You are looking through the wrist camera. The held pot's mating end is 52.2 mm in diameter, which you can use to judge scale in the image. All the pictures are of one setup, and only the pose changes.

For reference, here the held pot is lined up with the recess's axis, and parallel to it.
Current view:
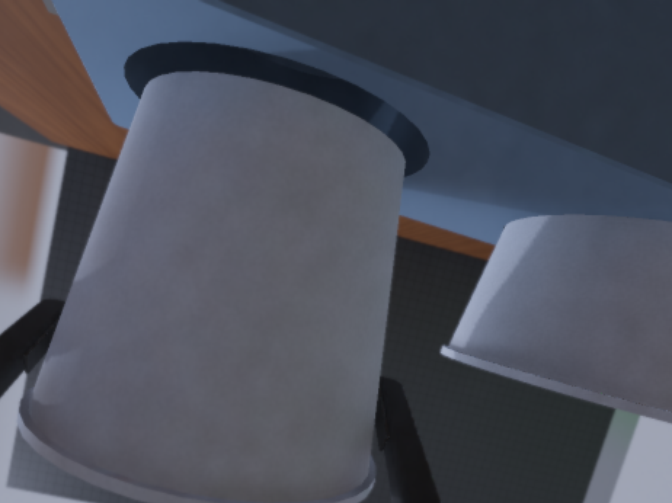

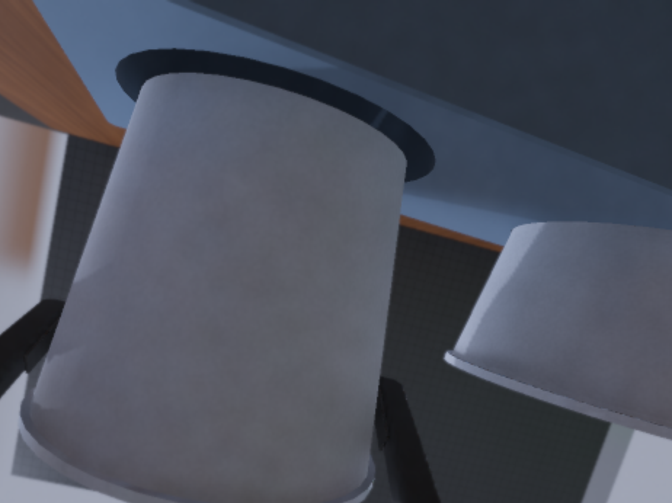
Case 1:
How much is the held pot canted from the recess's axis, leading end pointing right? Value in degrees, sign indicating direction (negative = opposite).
0
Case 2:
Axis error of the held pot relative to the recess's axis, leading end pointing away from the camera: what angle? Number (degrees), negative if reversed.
0
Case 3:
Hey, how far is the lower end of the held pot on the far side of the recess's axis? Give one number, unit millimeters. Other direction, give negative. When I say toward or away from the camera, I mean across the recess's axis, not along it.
2.9
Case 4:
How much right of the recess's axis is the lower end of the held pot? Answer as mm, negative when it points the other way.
-0.2
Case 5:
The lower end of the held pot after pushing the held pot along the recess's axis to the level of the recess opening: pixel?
(277, 138)

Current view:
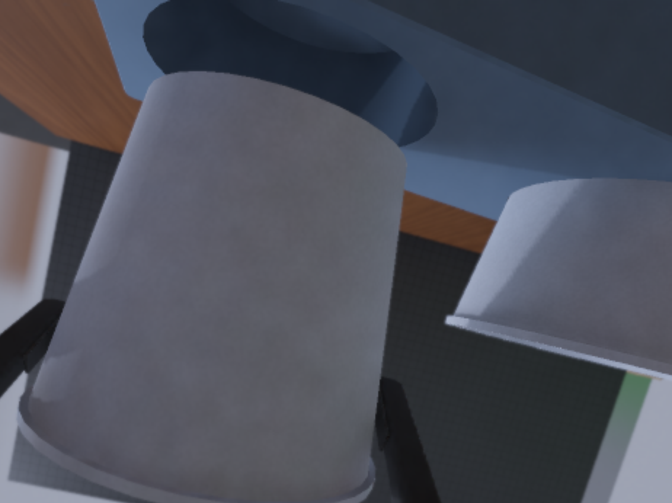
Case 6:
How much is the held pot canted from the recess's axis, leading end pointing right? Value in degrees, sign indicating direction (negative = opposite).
0
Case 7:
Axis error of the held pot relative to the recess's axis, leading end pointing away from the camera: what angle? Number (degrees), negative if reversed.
0
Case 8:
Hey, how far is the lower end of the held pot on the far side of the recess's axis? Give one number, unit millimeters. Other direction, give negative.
-3.4
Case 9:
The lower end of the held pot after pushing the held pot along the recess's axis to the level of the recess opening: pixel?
(292, 86)

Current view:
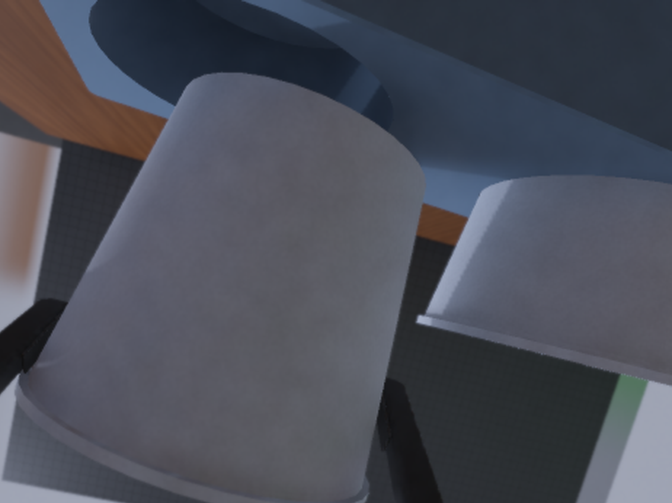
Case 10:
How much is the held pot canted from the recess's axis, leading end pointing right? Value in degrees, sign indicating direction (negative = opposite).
7
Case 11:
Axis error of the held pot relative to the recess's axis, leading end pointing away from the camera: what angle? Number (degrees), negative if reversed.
4
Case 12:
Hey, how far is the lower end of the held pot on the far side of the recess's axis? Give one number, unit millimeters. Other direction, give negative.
0.0
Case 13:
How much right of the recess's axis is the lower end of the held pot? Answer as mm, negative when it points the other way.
14.3
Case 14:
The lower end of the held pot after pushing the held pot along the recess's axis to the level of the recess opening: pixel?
(315, 110)

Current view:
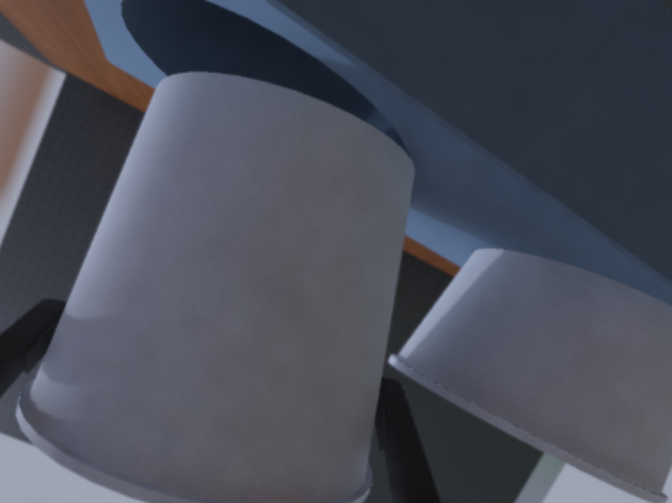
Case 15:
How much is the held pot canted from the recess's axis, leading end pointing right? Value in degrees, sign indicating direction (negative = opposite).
-9
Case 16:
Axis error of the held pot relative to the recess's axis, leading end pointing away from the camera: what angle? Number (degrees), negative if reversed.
2
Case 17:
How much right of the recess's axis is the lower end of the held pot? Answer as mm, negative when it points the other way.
5.8
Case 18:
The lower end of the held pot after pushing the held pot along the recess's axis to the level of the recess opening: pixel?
(297, 122)

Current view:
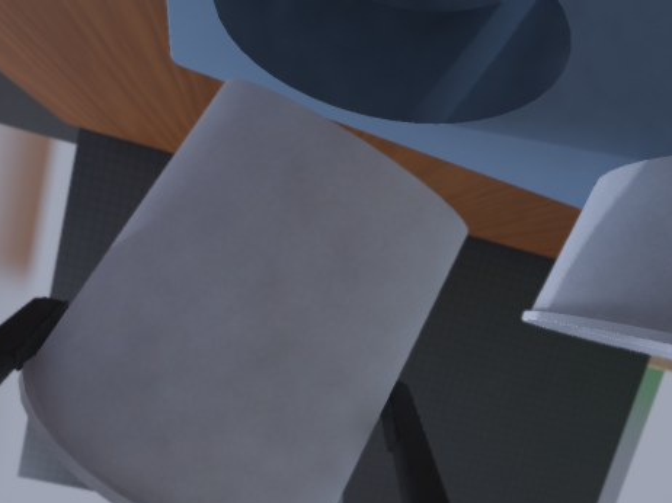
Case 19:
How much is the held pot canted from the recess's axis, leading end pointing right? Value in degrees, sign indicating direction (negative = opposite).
17
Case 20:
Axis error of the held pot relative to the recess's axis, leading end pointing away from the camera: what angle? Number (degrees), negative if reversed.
-6
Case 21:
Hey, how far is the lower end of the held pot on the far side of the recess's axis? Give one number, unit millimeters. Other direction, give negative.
4.4
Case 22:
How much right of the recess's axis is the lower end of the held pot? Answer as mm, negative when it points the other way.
-0.8
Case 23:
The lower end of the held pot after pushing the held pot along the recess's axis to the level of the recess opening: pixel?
(373, 62)

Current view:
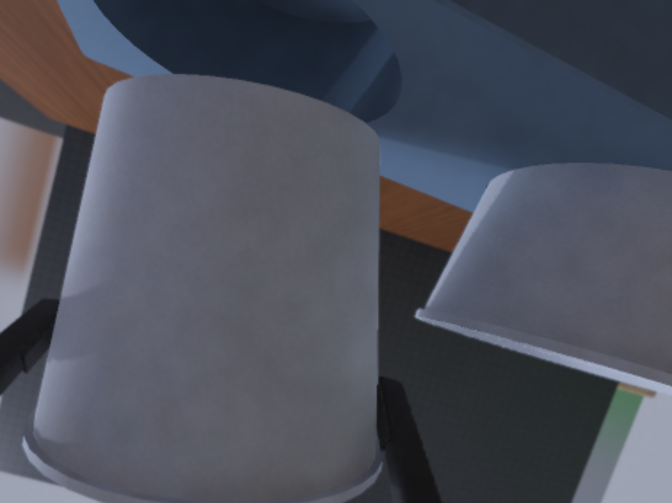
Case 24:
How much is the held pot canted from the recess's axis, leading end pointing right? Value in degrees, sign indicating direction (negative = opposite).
-10
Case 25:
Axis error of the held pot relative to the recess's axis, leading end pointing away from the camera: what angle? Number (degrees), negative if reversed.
-1
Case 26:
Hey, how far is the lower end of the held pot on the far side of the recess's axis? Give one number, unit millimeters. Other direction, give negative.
0.8
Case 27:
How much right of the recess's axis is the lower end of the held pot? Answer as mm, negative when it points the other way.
3.9
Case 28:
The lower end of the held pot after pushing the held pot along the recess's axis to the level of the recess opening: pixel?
(266, 62)

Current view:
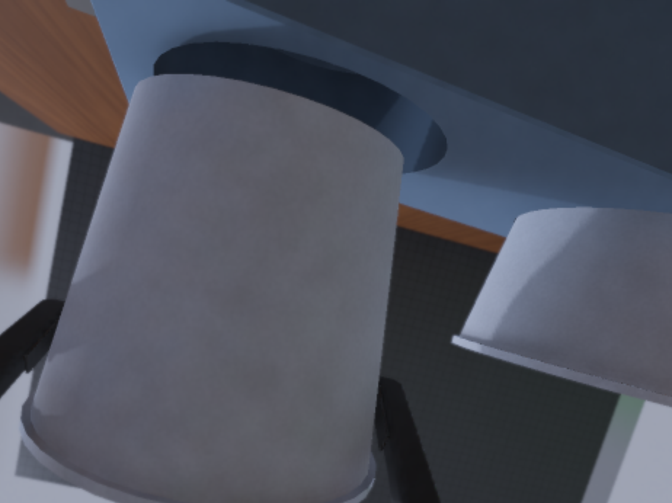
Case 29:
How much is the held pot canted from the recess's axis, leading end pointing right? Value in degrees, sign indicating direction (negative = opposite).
-1
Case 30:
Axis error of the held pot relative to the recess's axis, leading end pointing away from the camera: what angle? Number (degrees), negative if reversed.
-2
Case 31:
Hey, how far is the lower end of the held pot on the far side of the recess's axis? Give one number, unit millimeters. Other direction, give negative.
-5.2
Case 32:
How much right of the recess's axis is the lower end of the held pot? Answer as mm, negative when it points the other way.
-5.0
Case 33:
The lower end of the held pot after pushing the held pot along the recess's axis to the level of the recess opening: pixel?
(278, 109)
